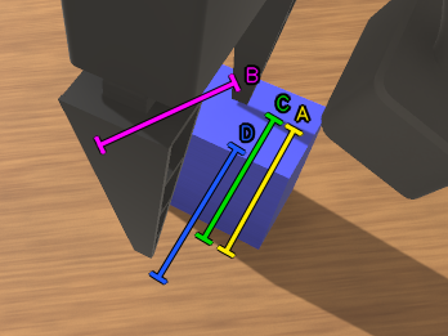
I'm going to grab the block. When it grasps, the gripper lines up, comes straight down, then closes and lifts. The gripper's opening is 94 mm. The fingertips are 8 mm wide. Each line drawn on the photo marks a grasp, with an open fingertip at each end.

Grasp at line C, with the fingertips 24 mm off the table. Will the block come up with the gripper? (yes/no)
yes
